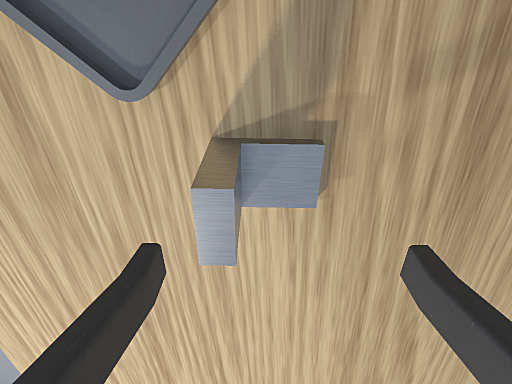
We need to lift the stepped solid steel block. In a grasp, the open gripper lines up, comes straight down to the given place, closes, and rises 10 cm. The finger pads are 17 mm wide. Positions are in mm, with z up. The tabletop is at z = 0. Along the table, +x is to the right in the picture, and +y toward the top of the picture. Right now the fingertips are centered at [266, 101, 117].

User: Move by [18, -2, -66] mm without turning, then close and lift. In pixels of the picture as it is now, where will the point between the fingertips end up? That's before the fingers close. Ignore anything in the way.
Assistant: [305, 184]

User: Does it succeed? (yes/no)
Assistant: no
